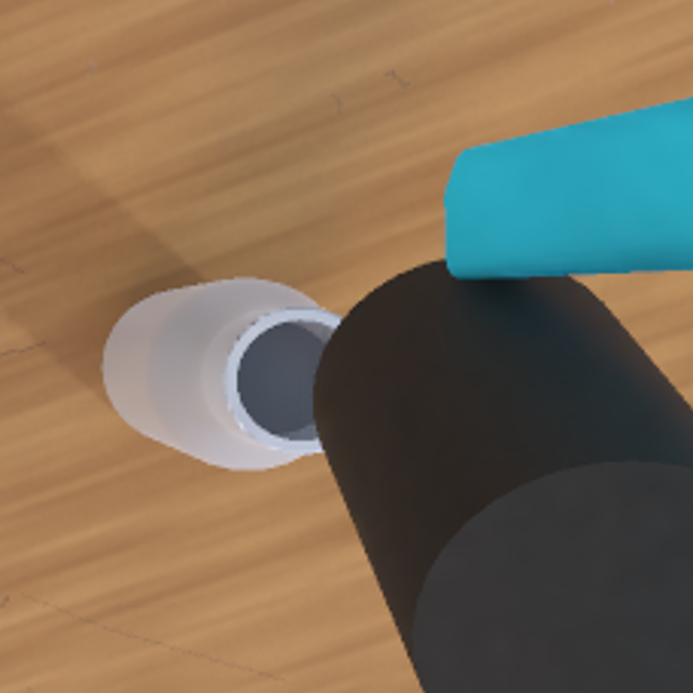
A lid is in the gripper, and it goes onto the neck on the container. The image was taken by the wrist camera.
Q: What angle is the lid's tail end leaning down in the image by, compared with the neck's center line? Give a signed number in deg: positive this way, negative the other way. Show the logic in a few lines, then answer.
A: Leading end at [469, 392]
20 mm back along its center line: [562, 546]
If it were straight, that would be at [571, 403]
The difference has a component of 145.3 px down in the image
At about 21.22 px/mm, that's 145.3 / 21.22 = 6.8 mm
Its tail end leans asin(6.8 / 20) = 20° that way, so its leading end points up in the image
Answer: 20
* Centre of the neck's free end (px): [301, 380]
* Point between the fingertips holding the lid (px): [478, 469]
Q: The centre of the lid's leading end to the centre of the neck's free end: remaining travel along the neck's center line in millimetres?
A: Can't tell exactly when looking along the axis: roughly 37 to 56 mm. A look from the side would help.
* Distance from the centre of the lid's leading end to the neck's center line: 1.6 mm
